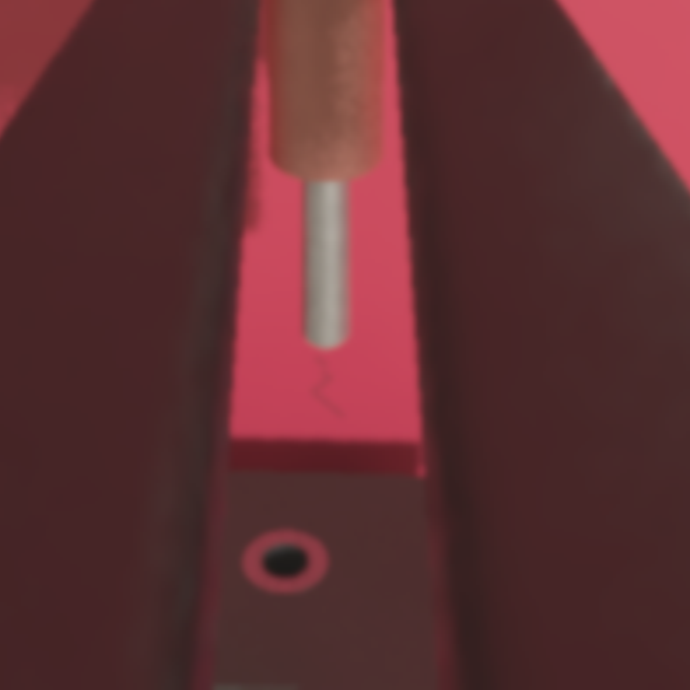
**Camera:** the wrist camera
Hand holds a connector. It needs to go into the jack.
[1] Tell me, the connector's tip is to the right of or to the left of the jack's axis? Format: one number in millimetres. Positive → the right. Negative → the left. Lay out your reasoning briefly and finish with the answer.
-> Tip at [325, 337], jack at [285, 561]
Gap along the axis ≈ 26.1 mm
Pushed straight in, it lands at [325, 581]
Its miss has a component of 40.2 px to the right
Scale that way ≈ 11.13 px/mm
Offset = 40.2 / 11.13 = 3.6 mm
=> 3.6
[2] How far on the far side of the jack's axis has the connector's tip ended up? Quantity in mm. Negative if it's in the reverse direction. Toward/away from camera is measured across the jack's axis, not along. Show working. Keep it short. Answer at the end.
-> Tip at [325, 337], jack at [285, 561]
Gap along the axis ≈ 26.1 mm
Pushed straight in, it lands at [325, 581]
Its miss has a component of 20.4 px nearer to the camera
Scale that way ≈ 8.18 px/mm
Offset = 20.4 / 8.18 = 2.5 mm
=> -2.5
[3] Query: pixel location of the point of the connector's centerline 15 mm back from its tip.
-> [325, 183]
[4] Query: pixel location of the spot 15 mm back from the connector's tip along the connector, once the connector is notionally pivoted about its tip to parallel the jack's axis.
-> [325, 183]
